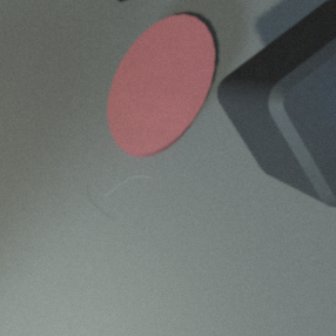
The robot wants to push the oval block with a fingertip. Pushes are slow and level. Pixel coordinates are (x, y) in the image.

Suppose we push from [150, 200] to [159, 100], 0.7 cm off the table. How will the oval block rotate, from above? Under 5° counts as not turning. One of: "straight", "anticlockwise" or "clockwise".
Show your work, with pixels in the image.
In the image, it goes mostly up.
The center of mass is at [161, 87].
The push's line passes through the center of mass.
Pushing up, through the center of mass, slides it with almost no turn.
Answer: straight
